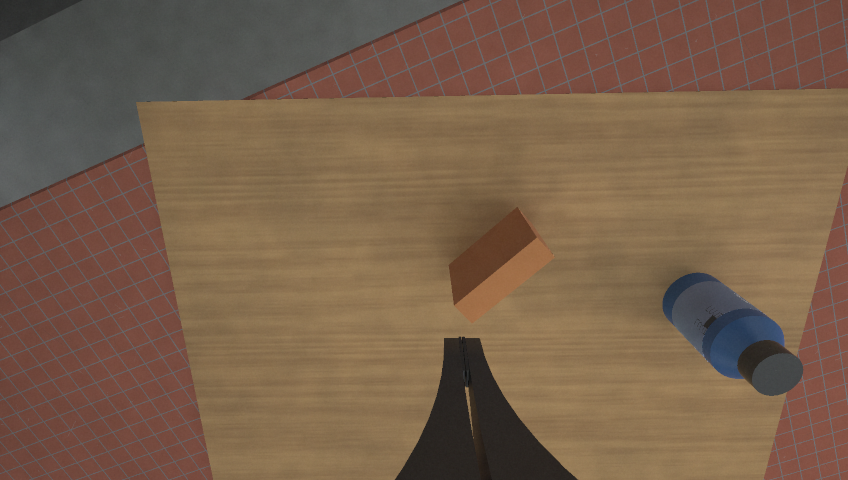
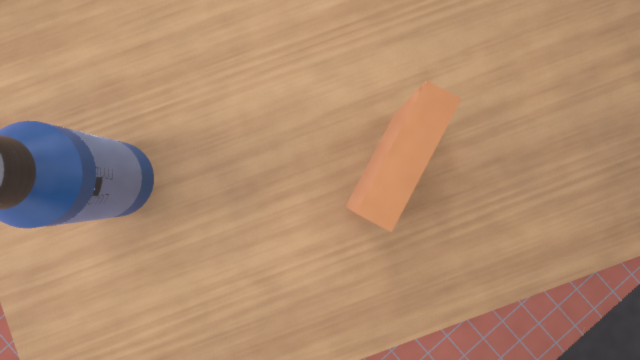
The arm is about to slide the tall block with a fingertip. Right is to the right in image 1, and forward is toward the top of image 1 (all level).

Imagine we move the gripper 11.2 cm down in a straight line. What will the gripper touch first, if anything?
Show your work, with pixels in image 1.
Path of the gripper's tip: [461, 344] to [447, 243]
Height above the table: 16.4 cm to 5.2 cm
Nothing is in the way.
Answer: Nothing
